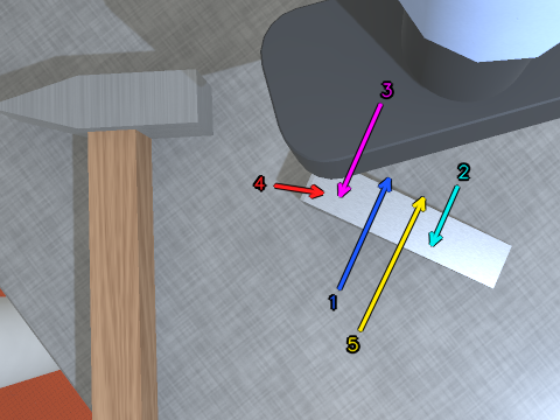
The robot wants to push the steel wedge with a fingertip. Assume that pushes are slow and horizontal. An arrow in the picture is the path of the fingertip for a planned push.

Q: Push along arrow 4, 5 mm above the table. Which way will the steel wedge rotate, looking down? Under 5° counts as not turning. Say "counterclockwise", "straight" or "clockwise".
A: straight
